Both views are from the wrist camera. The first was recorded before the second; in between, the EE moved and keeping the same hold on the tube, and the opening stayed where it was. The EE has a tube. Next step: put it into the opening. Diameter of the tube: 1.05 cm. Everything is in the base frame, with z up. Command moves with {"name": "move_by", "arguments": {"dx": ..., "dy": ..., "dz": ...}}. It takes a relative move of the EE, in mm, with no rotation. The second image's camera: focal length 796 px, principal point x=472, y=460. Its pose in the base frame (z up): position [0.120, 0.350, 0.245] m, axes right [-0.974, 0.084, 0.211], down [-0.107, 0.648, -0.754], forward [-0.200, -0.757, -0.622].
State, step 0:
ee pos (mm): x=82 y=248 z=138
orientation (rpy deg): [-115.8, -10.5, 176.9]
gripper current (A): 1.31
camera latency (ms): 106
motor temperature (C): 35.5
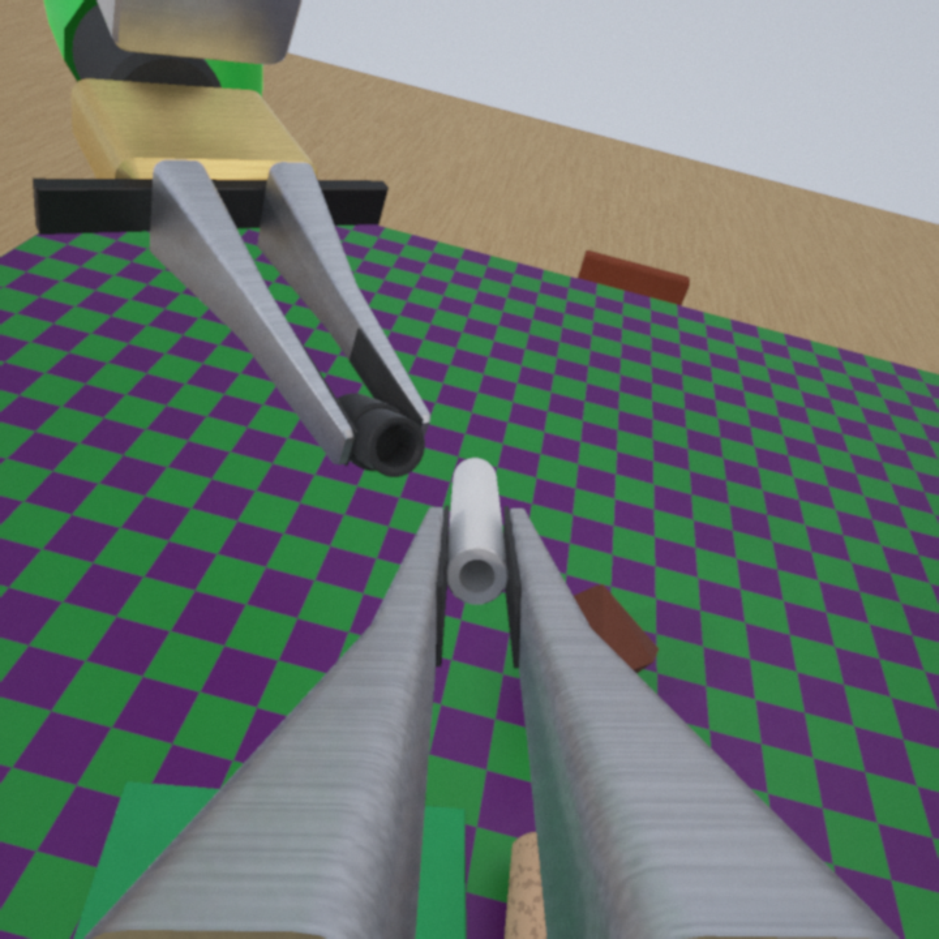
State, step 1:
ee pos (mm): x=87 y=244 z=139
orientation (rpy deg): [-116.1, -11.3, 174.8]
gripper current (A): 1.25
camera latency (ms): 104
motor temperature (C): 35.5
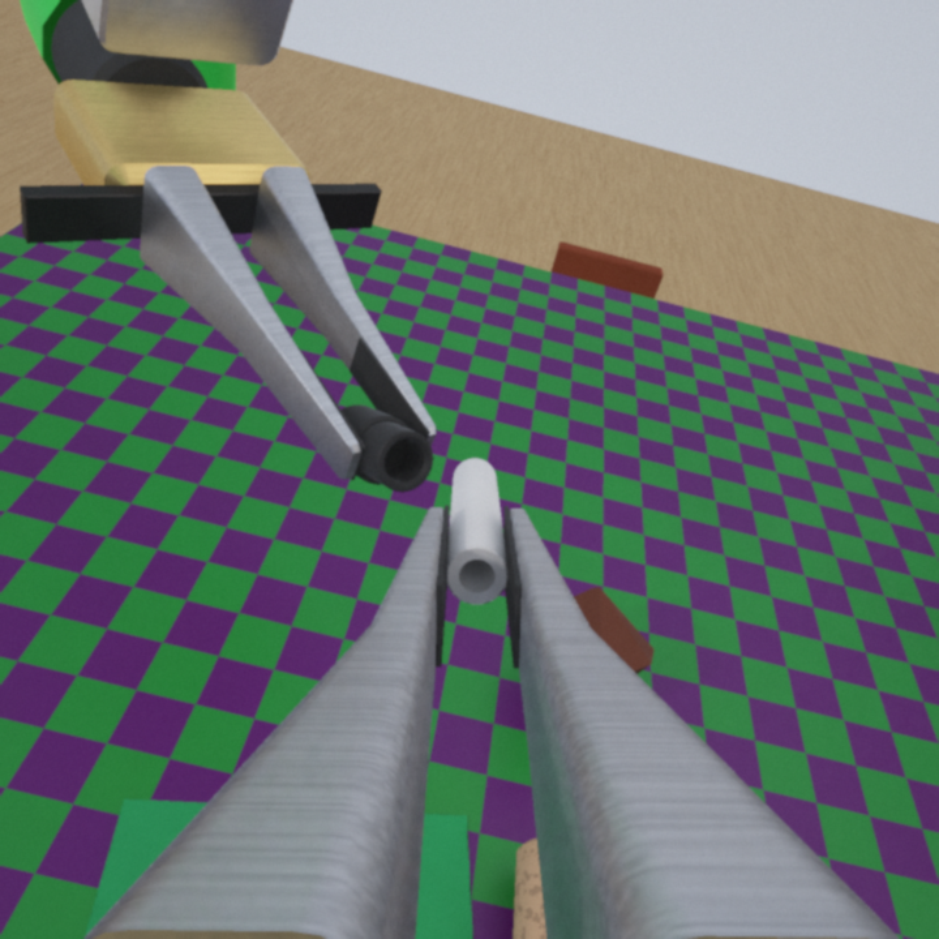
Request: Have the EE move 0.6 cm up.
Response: {"name": "move_by", "arguments": {"dx": 0, "dy": 0, "dz": 6}}

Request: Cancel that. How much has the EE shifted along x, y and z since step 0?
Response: x=5 y=-4 z=1

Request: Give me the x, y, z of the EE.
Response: x=87 y=244 z=139
